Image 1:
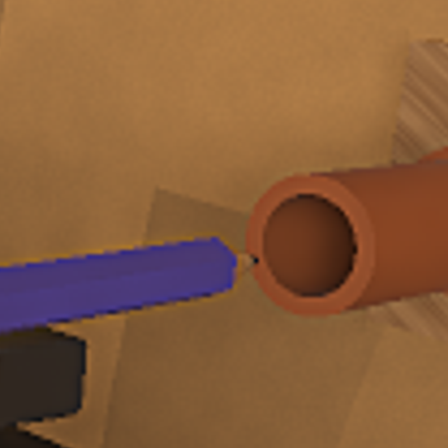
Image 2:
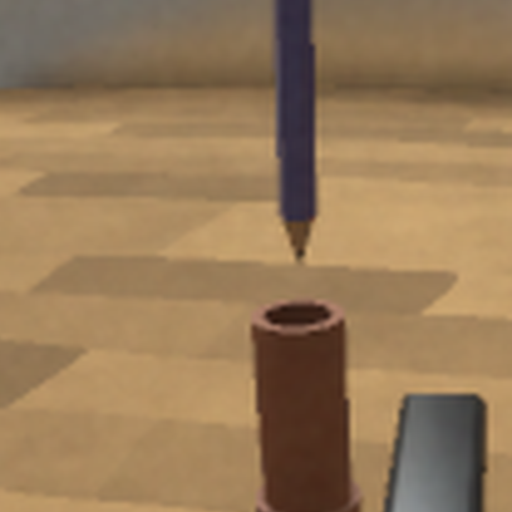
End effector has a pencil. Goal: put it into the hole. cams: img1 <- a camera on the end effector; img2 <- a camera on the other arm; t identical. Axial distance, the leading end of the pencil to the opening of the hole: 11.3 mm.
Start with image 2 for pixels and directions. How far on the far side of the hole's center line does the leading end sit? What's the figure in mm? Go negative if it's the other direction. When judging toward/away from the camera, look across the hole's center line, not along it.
-0.6
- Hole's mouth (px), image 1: (308, 245)
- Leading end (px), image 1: (256, 260)
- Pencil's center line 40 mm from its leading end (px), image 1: (51, 293)
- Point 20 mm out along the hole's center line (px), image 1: (219, 259)
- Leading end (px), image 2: (299, 262)
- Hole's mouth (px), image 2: (297, 314)
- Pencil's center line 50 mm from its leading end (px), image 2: (293, 12)
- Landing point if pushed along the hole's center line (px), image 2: (302, 315)
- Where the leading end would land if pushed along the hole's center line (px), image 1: (304, 252)
